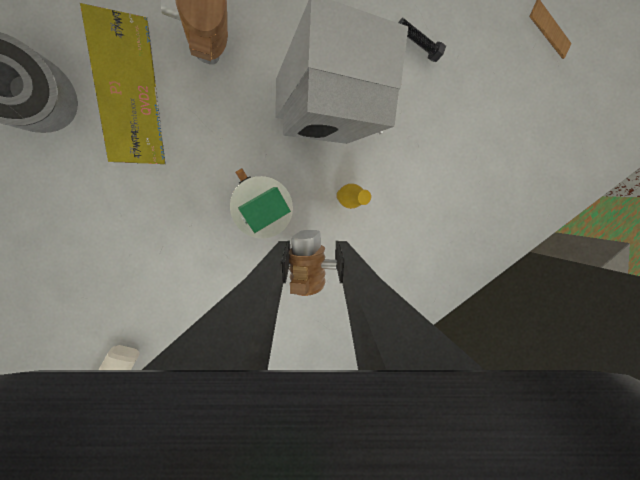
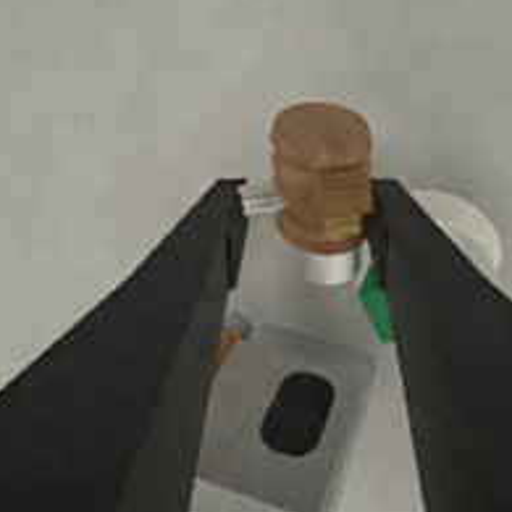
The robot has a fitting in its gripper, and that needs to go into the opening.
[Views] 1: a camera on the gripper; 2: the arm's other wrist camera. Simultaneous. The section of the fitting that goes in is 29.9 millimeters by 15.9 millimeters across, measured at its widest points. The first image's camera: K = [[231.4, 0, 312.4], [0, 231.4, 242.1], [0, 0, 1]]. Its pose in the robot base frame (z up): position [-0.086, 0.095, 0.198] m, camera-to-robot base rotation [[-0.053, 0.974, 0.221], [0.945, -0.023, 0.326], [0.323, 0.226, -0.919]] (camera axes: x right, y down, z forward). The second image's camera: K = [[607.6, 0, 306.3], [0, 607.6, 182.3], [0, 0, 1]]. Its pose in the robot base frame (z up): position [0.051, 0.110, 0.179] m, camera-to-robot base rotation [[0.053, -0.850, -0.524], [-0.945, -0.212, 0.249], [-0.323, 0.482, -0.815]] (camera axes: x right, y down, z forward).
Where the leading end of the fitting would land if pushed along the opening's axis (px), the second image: [309, 405]
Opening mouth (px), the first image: [317, 131]
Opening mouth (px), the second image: [299, 411]
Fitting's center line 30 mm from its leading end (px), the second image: [321, 158]
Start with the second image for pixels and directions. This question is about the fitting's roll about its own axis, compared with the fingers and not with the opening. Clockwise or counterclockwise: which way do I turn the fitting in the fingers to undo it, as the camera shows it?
clockwise
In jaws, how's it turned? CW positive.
-15°
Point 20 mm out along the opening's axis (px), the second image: [301, 370]
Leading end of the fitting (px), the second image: [322, 252]
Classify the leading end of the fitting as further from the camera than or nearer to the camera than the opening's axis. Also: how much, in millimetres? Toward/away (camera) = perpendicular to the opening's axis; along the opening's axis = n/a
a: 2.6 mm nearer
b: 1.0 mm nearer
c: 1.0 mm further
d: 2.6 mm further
d
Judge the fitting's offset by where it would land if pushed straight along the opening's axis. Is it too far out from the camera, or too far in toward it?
Too far out from the camera, 2.6 mm.
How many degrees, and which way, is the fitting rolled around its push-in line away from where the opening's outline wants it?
34° counterclockwise.
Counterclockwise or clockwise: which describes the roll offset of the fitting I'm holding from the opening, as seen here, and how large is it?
Counterclockwise, 34°.
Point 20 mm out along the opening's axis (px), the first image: [315, 165]
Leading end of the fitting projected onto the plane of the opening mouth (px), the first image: [311, 132]
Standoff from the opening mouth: 65.4 mm
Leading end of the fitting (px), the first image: [306, 234]
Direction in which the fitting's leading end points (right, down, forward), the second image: [0.03, 0.87, 0.50]
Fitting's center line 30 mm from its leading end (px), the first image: [307, 274]
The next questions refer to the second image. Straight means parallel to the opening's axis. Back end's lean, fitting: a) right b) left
b
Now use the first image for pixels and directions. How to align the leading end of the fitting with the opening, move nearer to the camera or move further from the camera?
Nearer
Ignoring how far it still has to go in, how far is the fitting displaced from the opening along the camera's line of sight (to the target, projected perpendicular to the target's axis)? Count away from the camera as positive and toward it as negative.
+2.4 mm
